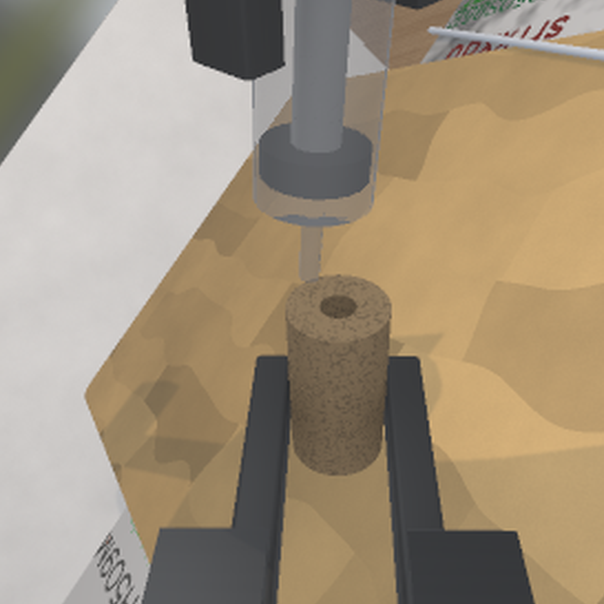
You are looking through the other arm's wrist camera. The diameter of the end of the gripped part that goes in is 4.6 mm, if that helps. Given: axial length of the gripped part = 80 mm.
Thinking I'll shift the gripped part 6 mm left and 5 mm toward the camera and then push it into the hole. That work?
No. That move goes the wrong way. Tilt the gripped part's rear end 3.6° left and 4.0° toward the camera, pivoting on its tip. Move the gripped part 6 mm right and 5 mm toward the camera. Then slide it straight in.
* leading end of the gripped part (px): (309, 277)
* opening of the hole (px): (338, 306)
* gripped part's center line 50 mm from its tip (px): (323, 9)
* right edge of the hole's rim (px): (356, 306)
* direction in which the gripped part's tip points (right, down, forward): [-0.05, 0.79, 0.61]
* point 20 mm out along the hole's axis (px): (339, 220)
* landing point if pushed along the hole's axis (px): (309, 292)
